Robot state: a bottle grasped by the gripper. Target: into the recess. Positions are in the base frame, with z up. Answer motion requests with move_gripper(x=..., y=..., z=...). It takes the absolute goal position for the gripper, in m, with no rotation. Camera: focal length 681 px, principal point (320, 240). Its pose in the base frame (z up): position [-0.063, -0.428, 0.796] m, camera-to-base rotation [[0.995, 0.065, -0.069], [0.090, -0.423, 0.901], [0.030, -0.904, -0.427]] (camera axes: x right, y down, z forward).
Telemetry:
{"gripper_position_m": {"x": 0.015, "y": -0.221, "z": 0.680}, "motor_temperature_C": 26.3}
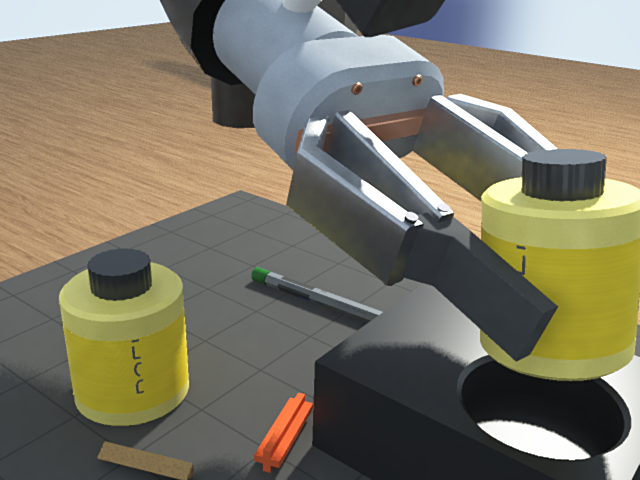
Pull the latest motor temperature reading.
26.3 C
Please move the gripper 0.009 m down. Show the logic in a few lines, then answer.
Now at {"x": 0.015, "y": -0.221, "z": 0.680}
Move by {"x": 0.000, "y": 0.000, "z": -0.009}
x: 0.015 + 0.000 = 0.015
y: -0.221 + 0.000 = -0.221
z: 0.680 - 0.009 = 0.671
Answer: move_gripper(x=0.015, y=-0.221, z=0.671)
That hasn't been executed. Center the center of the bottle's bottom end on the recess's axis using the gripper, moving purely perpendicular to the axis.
move_gripper(x=0.015, y=-0.219, z=0.680)
